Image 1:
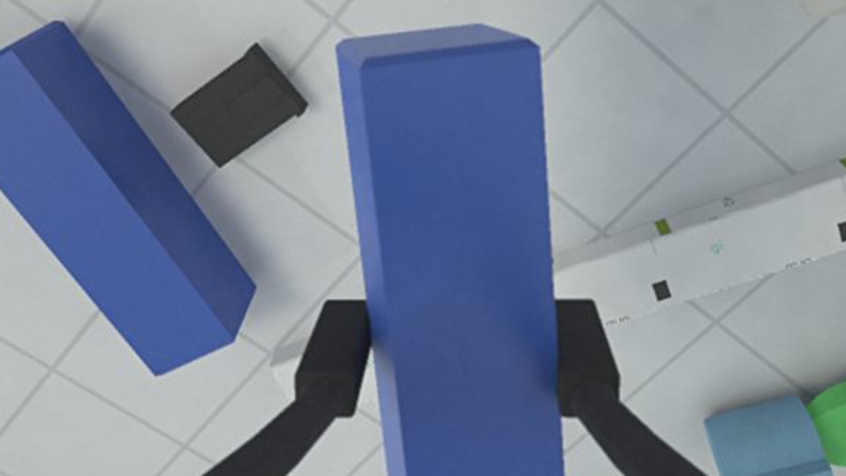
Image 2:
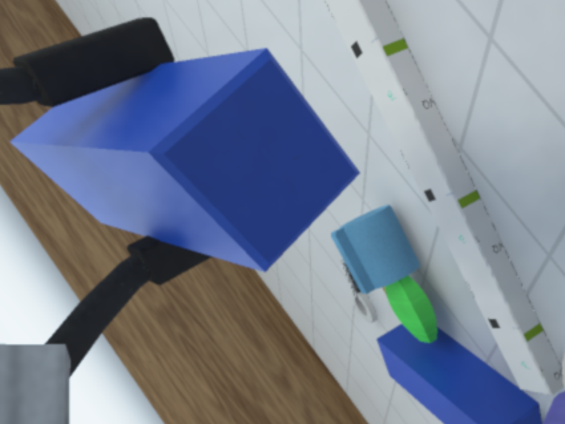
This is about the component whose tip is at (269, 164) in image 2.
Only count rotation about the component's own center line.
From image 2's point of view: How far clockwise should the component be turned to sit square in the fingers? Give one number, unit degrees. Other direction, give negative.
16.5
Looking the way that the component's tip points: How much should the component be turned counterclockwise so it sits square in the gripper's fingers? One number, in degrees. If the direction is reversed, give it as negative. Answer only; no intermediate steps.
16.5
